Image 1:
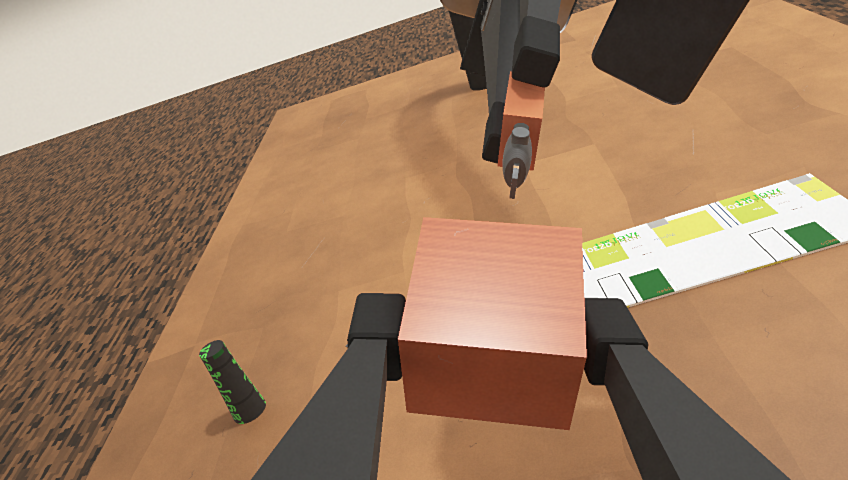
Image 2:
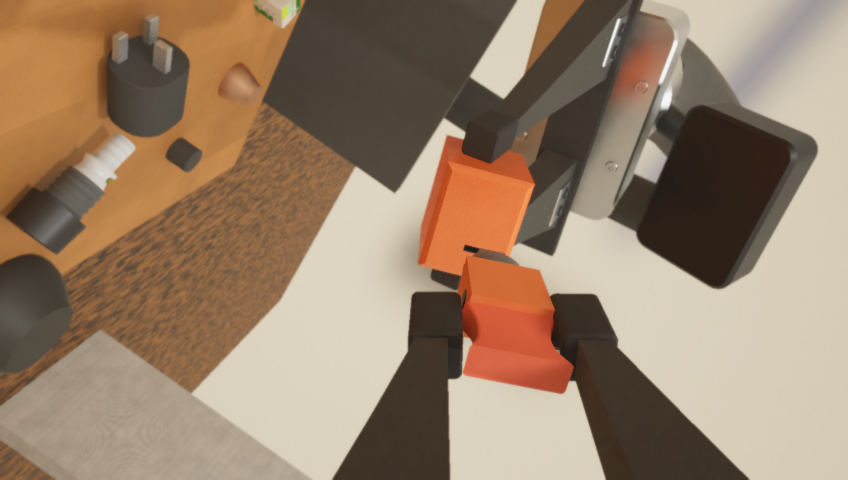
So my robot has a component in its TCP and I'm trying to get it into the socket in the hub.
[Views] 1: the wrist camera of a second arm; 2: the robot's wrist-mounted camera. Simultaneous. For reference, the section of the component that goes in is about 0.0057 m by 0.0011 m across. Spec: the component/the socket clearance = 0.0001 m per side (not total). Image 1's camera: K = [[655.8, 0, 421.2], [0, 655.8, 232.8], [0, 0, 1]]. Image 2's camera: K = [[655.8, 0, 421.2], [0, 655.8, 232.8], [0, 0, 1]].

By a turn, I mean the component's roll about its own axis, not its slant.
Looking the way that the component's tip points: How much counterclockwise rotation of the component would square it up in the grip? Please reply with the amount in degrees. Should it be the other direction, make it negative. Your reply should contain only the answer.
11.7
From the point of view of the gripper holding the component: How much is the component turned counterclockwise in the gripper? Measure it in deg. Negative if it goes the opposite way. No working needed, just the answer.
-11.7
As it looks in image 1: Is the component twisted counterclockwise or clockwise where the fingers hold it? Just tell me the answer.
Counterclockwise
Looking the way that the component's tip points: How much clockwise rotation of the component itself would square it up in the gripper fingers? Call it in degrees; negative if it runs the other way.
-11.7
